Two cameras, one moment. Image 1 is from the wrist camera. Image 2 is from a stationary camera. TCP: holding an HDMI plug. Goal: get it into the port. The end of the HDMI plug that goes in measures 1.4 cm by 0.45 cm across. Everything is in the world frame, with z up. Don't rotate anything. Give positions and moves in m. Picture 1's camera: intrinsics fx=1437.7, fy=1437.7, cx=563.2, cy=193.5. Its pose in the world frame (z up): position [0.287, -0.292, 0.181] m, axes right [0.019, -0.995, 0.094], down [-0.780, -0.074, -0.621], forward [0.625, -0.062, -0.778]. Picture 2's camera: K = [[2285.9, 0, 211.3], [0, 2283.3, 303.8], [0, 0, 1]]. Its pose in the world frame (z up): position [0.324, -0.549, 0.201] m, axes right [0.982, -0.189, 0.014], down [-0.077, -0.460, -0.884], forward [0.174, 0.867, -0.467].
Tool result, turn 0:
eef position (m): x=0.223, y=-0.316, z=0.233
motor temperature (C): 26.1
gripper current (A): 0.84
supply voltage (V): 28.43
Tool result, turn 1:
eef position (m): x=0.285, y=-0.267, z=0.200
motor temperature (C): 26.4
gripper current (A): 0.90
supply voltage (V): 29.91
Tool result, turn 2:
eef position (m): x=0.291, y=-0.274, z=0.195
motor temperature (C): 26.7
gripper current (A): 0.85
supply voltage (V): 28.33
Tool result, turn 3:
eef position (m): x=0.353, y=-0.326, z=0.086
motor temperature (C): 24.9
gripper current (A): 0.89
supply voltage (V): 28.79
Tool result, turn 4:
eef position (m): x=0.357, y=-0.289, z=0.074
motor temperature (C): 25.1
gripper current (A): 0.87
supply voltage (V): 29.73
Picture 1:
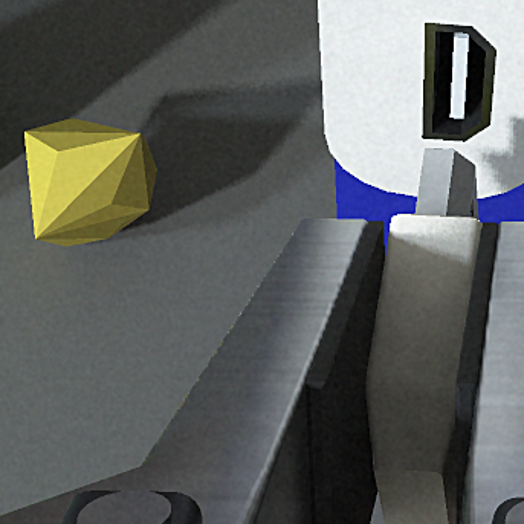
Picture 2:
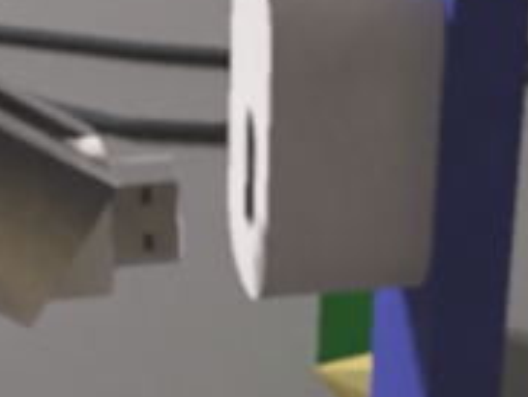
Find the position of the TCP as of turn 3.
x=0.353, y=-0.326, z=0.086
